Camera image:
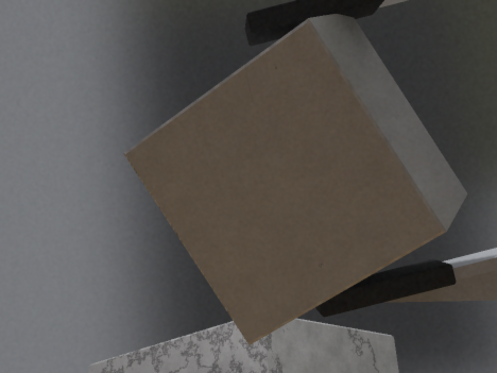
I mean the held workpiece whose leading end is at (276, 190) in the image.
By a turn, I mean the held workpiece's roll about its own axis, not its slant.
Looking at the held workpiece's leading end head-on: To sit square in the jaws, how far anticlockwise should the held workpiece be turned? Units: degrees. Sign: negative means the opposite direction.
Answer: -18

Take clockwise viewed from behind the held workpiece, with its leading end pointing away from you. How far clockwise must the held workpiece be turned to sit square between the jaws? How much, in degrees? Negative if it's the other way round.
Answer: -18

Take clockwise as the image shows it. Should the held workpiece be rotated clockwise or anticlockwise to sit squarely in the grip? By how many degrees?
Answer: 18° clockwise
